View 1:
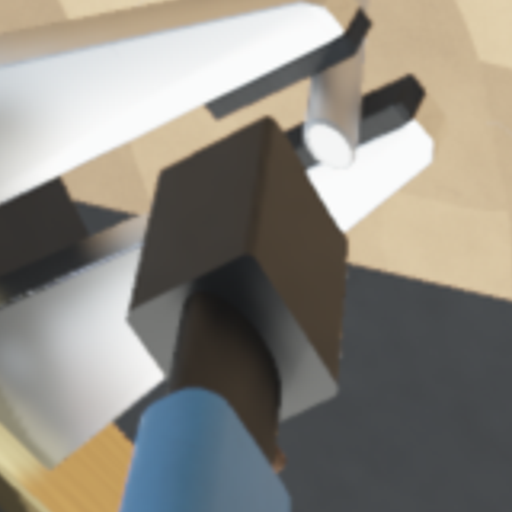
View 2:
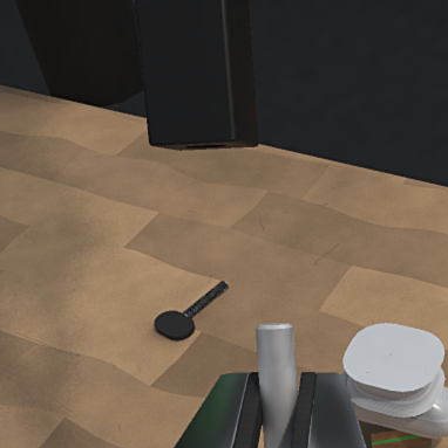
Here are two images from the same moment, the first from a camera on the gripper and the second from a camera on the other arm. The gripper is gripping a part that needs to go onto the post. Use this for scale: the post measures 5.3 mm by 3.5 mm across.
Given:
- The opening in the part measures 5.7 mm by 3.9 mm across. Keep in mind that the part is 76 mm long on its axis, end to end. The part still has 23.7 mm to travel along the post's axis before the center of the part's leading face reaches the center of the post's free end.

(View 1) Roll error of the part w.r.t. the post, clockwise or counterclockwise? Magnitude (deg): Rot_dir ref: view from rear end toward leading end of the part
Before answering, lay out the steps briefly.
Across its leading end, its midline runs from (197, 237) to (313, 178)
Matched to the post, that would run from (206, 248) to (304, 166)
So it's rolled about 13° clockwise
Answer: 13° clockwise
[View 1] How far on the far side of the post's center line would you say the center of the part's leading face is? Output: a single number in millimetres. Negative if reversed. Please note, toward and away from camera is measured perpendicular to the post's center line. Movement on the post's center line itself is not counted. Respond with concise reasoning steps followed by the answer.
View 1: leading end at (254, 208), post at (330, 146)
View 2: leading end at (205, 146), post at (274, 324)
Let g be the gap along the axis, d the offset away from view 1's camera, and s the offset to the right in view 1
s ≈ -5.2 mm
In view 1 it looks 5.0 mm out along the axis: 0.42 g + 0.91 d + 0.03 s = 5.0
In view 2 it looks 23.6 mm out along the axis: 0.99 g - 0.1 d + 0.07 s = 23.6
Solving: g = 23.7 mm, d = -5.3 mm
Answer: -5.3
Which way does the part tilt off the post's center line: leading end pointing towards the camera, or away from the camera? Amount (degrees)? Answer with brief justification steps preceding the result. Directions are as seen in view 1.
If it were straight, the part would be seen about 26° from end-on
It's seen about 26° from end-on
Its rear end leans 26 - 26 = 0°
Answer: 0°
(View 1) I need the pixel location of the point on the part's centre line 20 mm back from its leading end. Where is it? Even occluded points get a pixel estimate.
(234, 343)
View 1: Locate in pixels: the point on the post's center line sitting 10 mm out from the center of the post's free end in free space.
(324, 200)
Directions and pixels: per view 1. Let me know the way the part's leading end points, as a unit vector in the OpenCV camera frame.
[0.01, -0.66, 0.75]
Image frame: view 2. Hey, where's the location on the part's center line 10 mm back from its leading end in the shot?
(198, 65)
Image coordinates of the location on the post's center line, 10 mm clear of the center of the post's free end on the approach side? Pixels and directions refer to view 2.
(269, 250)
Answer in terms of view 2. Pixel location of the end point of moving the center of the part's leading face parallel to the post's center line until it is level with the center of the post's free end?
(220, 325)
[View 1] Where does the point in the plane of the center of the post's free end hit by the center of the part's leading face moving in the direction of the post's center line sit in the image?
(274, 76)
